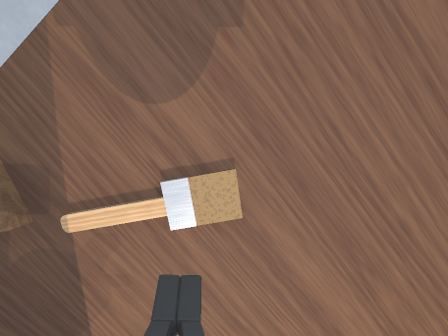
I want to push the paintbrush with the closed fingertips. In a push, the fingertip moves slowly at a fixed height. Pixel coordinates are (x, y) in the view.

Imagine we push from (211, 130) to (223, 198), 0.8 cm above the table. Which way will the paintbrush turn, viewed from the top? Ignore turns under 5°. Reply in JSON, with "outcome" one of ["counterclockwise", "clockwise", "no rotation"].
{"outcome": "clockwise"}
